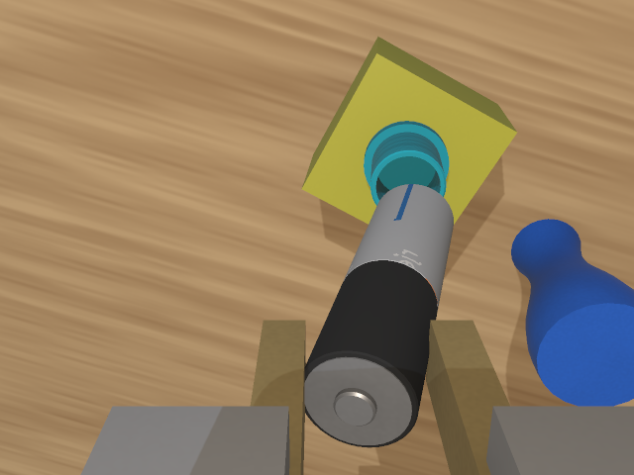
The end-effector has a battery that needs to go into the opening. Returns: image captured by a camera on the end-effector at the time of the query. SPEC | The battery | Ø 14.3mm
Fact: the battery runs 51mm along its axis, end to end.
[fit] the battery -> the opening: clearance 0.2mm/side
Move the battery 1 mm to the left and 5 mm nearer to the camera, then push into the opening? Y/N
No. That move goes the wrong way. Swing the battery's back end 10 degrees to the right, pivoting on its tip. Move the battery 1 mm to the left and 5 mm further from the camera. Then guide it straight in.
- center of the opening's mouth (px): (408, 187)
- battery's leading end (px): (413, 219)
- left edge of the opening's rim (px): (376, 190)
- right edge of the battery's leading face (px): (453, 218)
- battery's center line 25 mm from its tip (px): (391, 291)
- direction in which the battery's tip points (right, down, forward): [0.26, -0.45, 0.85]
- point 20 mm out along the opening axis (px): (411, 220)
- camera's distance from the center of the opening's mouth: 15.2 cm
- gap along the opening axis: 32 mm
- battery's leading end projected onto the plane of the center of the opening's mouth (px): (408, 164)
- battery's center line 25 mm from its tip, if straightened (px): (420, 285)
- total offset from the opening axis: 5 mm
